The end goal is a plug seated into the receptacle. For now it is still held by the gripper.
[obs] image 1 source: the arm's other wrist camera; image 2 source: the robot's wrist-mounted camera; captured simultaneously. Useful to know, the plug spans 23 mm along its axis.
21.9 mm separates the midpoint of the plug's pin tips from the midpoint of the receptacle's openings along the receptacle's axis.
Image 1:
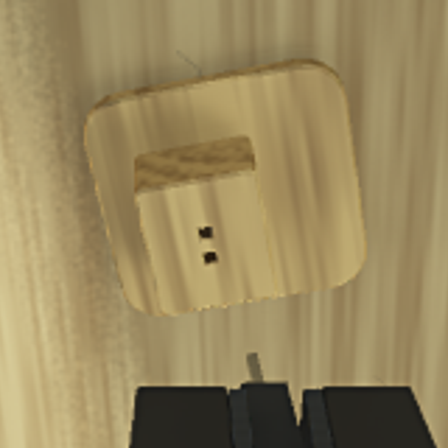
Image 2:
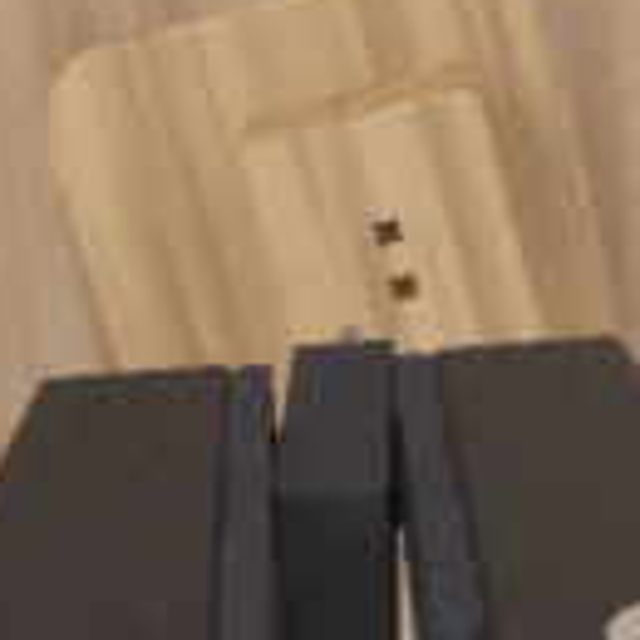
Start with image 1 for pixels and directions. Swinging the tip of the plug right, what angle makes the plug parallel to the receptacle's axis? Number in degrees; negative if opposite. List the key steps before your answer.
Tip at (250,371)
10 mm back along its center line: (266,435)
If it were straight, that would be at (259,436)
The difference has a component of 6.7 px right
At about 10.46 px/mm, that's 6.7 / 10.46 = 0.6 mm
Its back end leans asin(0.6 / 10) = 3° that way, so its tip points left
Answer: 3

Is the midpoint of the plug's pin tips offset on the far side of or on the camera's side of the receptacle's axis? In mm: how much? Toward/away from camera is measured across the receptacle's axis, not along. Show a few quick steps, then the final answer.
Image 1: tip at (250,371), receptacle at (207,246)
Image 2: tip at (353,371), receptacle at (396,261)
Let g be the gap along the axis, d the offset away from image 1's camera, and s the offset to the right in image 1
s ≈ 3.1 mm
In image 1 it looks 13.2 mm out along the axis: 0.54 g + 0.84 d - 0.02 s = 13.2
In image 2 it looks 4.9 mm out along the axis: 0.29 g - 0.96 d + 0.02 s = 4.9
Solving: g = 22.0 mm, d = 1.6 mm
Answer: far side, 1.6 mm

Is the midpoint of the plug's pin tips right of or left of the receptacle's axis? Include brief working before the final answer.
Tip at (250,371), receptacle at (207,246)
Gap along the axis ≈ 21.9 mm
Pushed straight in, it lands at (235,255)
Its miss has a component of 26.0 px right
Scale that way ≈ 8.52 px/mm
Offset = 26.0 / 8.52 = 3.1 mm
Answer: right

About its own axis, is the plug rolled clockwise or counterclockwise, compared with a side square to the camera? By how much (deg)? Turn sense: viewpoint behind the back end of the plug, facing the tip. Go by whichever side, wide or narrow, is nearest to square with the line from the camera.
clockwise, 14°

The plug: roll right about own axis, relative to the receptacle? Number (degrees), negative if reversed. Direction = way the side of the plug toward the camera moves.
12

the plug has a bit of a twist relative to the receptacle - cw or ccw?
cw
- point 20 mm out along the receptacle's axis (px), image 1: (218,350)
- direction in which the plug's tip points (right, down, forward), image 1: [-0.07, -0.50, 0.87]
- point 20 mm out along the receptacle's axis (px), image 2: (418,376)
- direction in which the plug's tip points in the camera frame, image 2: [-0.01, -0.29, 0.96]
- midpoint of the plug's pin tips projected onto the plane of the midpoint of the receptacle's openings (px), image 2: (340,245)
